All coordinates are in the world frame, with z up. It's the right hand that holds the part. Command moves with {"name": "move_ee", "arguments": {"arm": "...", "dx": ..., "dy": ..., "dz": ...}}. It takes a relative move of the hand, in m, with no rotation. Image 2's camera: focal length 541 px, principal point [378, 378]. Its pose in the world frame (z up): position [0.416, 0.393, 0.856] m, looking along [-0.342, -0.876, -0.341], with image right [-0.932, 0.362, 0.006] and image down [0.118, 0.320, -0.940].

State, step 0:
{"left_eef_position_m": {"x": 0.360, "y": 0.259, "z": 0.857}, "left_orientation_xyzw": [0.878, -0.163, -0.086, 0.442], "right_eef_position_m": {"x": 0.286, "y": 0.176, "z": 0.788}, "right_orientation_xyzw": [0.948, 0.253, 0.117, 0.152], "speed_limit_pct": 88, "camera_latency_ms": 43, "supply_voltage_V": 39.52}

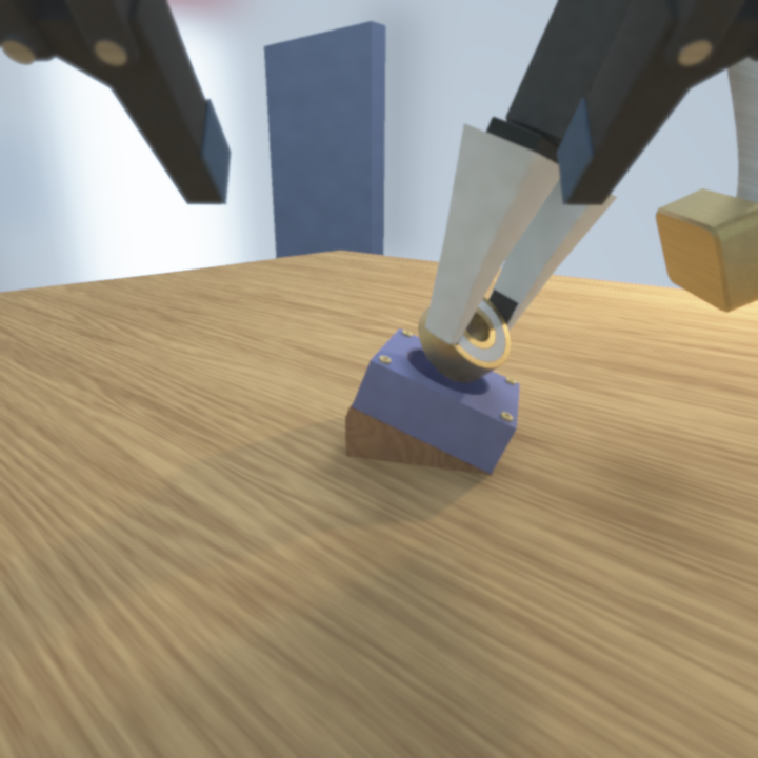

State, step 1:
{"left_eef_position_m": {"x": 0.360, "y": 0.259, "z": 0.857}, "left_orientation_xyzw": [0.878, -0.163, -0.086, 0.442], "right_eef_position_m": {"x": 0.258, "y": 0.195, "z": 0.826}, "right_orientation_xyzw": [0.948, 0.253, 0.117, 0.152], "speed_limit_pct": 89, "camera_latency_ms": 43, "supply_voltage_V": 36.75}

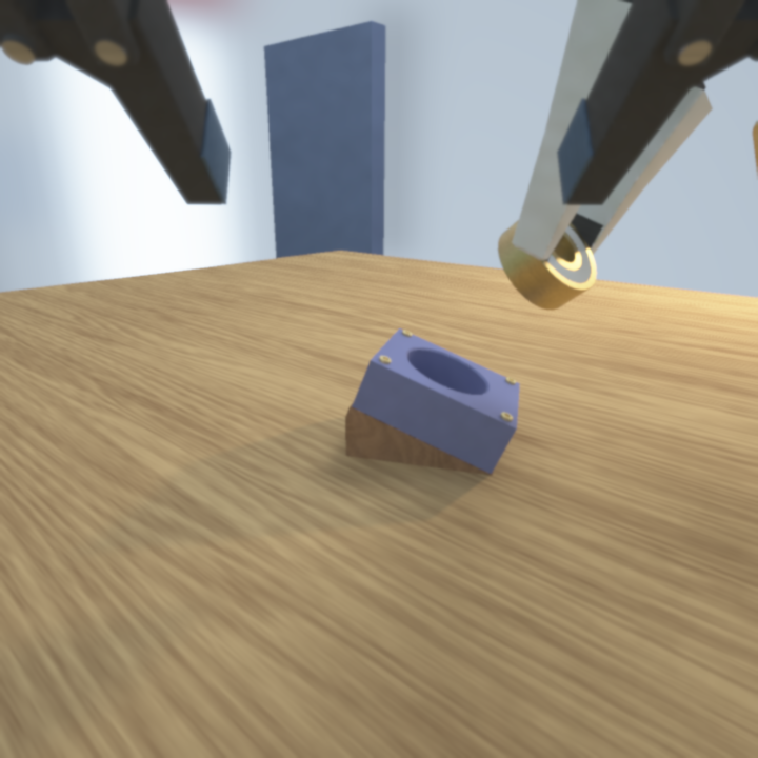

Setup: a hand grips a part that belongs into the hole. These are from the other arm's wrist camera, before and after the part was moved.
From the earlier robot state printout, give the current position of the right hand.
{"x": 0.258, "y": 0.195, "z": 0.826}
